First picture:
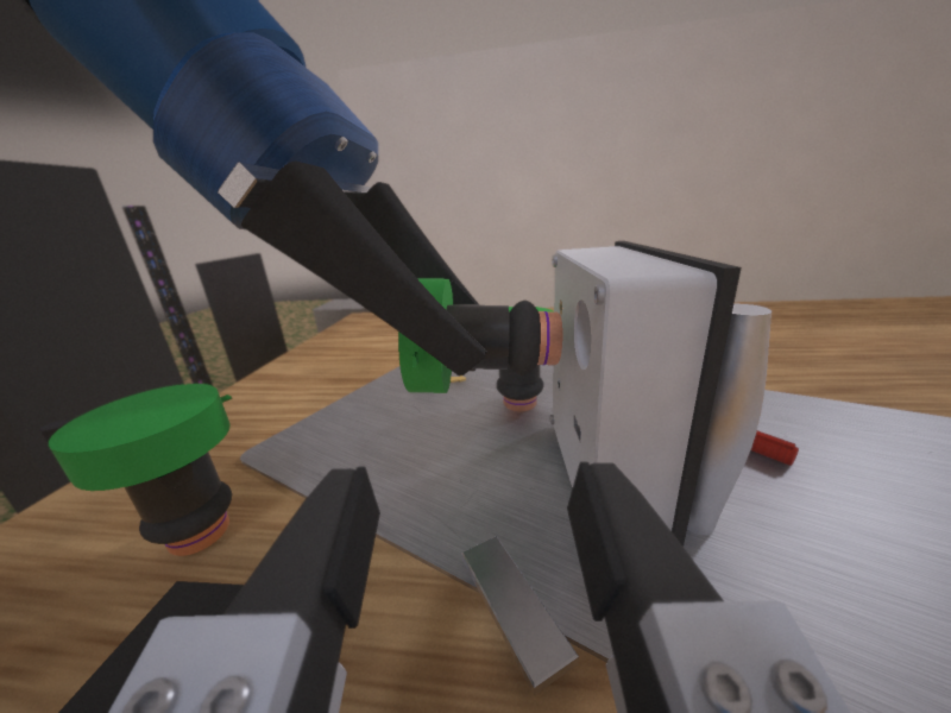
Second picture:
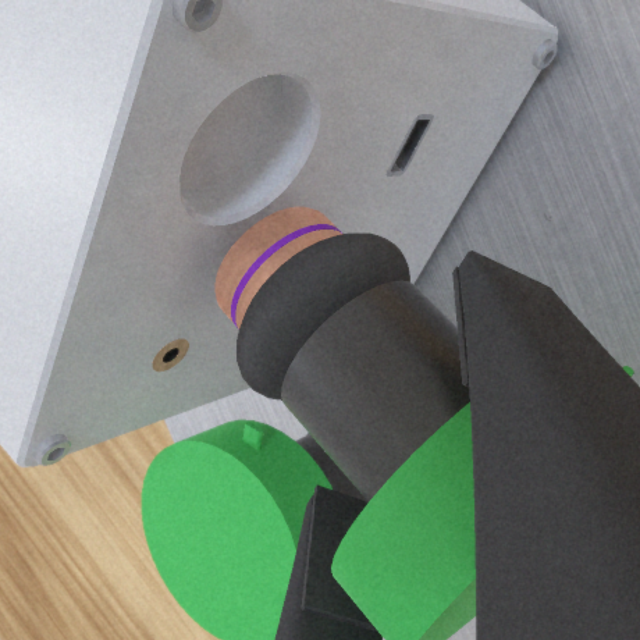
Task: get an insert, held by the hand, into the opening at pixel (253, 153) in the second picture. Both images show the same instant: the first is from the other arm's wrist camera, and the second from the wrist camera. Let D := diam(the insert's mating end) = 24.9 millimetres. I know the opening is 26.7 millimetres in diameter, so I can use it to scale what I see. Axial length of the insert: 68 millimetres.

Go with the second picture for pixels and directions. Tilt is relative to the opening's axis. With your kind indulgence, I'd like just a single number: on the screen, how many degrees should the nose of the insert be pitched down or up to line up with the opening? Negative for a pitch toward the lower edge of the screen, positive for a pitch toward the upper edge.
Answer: -3°
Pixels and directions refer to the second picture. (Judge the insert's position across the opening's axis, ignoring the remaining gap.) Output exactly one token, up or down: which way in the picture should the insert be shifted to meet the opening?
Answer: up
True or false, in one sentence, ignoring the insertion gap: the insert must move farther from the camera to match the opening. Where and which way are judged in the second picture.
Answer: False, it must not move farther from the camera.
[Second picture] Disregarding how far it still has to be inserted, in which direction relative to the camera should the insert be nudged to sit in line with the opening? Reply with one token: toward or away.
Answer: toward
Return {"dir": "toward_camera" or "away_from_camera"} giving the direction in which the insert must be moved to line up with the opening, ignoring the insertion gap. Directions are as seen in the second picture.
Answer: {"dir": "toward_camera"}
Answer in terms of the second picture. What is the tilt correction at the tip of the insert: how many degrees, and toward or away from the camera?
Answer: 3° toward the camera
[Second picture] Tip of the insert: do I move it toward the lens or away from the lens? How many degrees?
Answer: Toward the lens, 3°
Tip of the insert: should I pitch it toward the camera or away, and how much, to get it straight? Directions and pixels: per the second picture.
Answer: Toward, 3°
